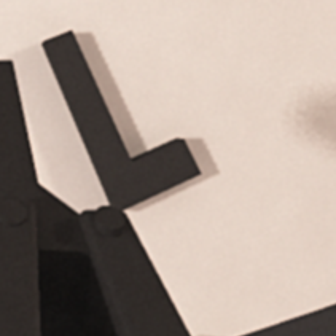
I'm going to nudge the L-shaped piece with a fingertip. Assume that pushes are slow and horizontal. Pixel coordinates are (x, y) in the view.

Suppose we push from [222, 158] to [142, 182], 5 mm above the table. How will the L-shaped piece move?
It slides, and turns clockwise by about 30° (seen from above).
